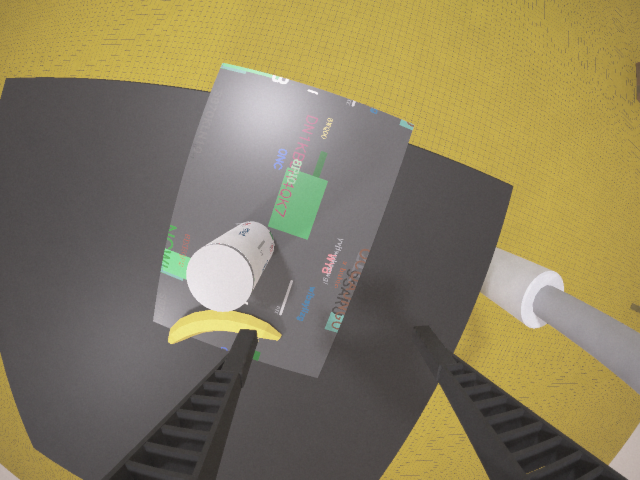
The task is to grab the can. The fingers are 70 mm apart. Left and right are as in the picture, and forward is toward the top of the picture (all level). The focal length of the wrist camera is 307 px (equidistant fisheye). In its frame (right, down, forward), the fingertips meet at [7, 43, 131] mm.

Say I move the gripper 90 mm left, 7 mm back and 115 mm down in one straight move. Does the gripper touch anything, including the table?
Yes.
